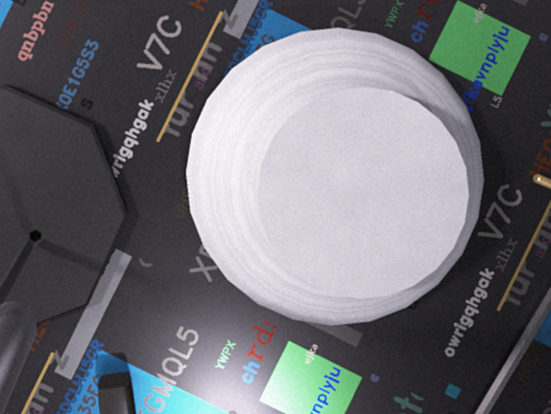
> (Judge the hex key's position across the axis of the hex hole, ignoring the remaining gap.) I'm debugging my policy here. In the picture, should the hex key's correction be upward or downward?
Upward

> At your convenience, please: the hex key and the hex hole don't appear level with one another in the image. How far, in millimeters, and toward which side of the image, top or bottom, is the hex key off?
Toward the bottom, 2 mm

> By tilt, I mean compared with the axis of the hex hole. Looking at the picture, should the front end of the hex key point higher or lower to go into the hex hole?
lower

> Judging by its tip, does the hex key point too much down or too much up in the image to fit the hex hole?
up

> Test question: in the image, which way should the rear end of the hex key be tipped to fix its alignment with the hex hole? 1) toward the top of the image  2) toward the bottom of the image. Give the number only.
1

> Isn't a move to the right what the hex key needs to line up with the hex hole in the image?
Yes

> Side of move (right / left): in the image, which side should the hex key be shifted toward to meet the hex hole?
Right

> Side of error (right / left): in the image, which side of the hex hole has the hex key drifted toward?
Left
